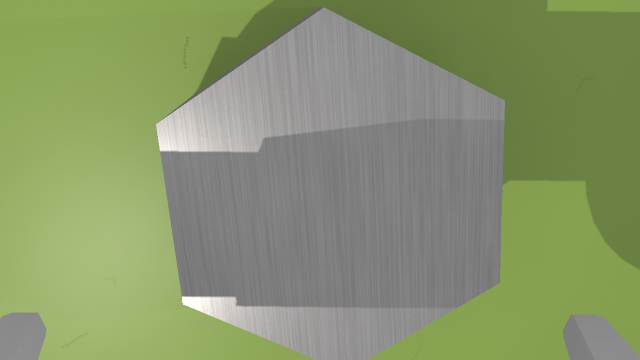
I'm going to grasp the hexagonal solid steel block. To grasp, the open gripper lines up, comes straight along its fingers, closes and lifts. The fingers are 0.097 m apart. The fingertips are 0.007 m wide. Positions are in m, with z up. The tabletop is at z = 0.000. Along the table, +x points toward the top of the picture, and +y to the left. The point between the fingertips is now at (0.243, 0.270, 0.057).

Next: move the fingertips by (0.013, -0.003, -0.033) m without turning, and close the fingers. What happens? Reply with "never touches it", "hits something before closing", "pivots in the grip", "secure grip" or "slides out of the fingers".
secure grip
